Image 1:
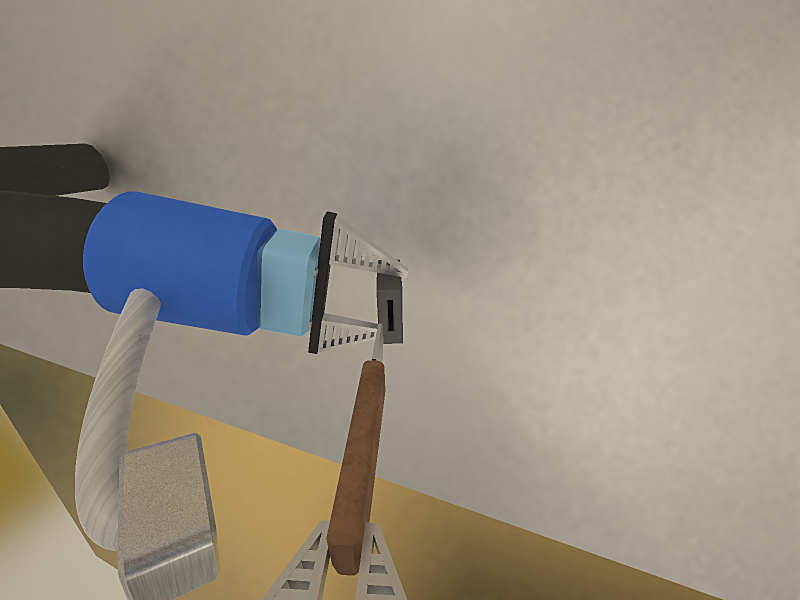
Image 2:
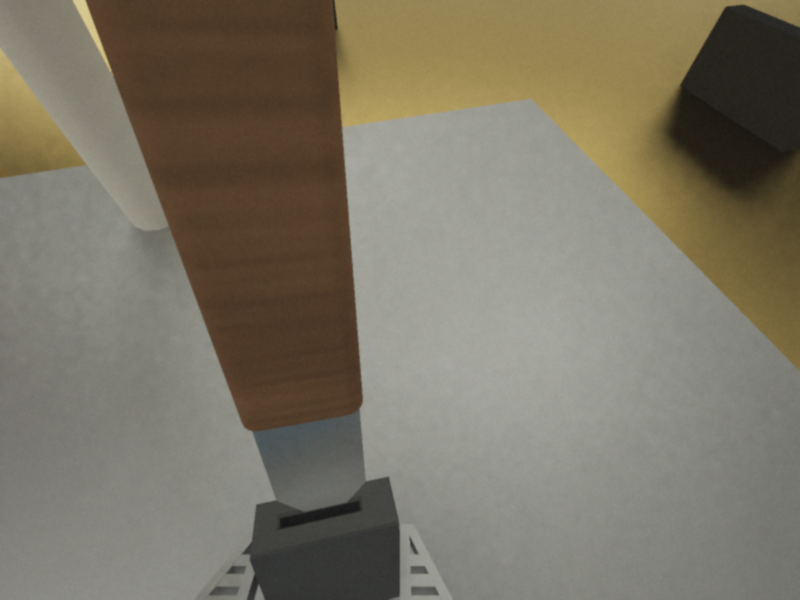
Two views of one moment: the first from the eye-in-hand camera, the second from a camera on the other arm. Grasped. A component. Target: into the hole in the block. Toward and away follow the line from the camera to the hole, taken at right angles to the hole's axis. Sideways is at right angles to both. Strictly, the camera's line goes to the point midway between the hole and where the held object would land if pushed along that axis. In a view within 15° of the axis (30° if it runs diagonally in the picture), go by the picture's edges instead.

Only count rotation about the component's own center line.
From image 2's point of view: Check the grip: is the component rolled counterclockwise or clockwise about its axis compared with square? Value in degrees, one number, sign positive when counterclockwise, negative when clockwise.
0
